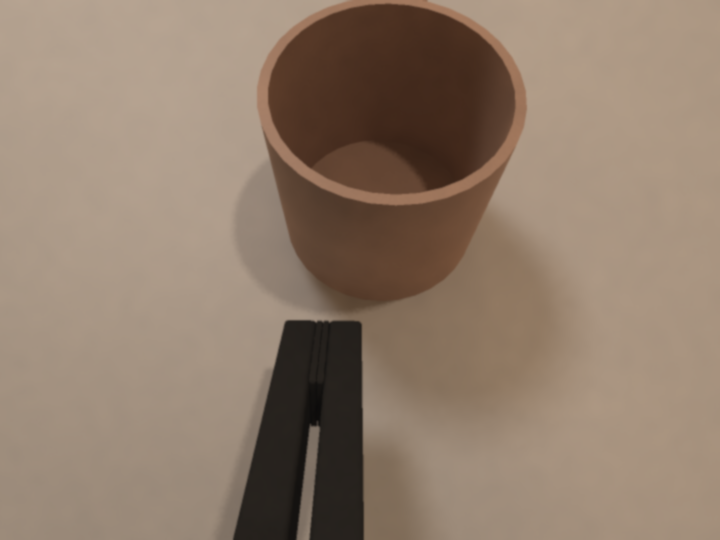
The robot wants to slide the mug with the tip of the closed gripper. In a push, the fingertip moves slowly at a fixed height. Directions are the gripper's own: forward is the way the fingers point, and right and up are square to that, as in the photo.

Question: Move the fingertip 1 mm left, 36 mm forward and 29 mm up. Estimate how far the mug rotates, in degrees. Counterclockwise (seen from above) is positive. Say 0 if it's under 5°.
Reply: -6

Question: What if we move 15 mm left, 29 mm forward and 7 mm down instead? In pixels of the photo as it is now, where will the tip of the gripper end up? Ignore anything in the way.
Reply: (289, 311)

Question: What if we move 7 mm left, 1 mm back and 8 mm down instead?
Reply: (302, 362)

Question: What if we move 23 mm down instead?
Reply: (324, 396)
